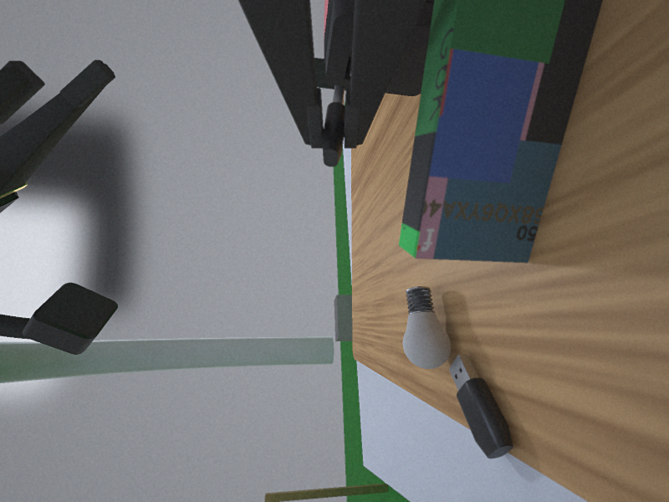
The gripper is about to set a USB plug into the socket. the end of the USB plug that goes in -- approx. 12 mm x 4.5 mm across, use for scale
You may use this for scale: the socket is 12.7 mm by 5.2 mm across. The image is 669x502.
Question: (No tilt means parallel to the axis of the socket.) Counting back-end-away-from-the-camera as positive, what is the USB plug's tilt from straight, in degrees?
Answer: -4.2 degrees

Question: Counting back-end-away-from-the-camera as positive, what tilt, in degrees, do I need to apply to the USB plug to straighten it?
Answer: 4.2 degrees

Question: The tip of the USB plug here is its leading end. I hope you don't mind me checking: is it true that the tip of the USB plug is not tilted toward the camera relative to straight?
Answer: Yes

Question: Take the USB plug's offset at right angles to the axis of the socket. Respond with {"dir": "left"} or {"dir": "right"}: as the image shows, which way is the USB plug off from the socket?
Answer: {"dir": "left"}

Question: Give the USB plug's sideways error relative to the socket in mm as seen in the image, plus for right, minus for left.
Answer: -5.9 mm

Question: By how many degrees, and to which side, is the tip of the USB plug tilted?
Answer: 6.5° to the right

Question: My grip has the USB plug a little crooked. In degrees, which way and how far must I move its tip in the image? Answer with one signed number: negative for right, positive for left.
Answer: 6.5°

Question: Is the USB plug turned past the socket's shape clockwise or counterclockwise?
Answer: counterclockwise

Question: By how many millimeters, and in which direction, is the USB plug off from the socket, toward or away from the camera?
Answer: 1.5 mm away from the camera

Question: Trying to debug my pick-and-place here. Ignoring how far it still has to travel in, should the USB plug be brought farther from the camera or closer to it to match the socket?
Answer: Closer
